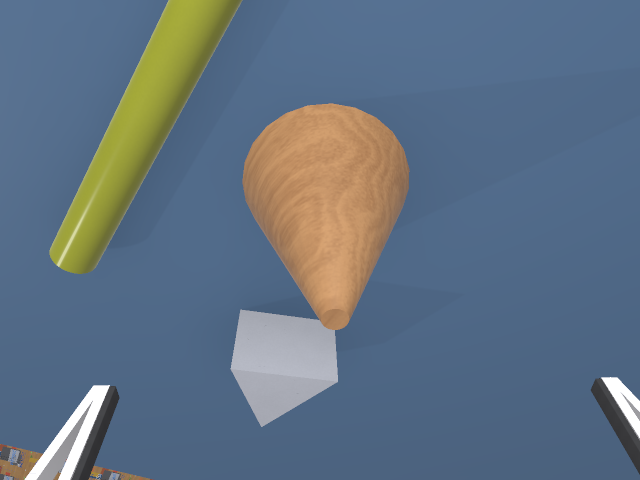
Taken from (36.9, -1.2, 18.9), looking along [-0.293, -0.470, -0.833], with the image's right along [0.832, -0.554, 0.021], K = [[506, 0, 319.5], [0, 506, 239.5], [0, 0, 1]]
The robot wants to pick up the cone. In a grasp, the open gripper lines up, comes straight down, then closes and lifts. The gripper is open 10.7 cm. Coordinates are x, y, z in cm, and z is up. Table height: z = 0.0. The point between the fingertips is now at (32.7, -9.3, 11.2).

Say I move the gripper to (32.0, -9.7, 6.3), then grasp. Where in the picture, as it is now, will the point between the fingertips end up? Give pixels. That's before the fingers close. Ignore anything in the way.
(331, 277)

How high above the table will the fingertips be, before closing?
6.3 cm

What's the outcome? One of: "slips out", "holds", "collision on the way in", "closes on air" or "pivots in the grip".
holds

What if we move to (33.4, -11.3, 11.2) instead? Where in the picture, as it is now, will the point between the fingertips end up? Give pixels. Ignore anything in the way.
(426, 422)

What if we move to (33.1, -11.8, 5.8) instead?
(395, 294)
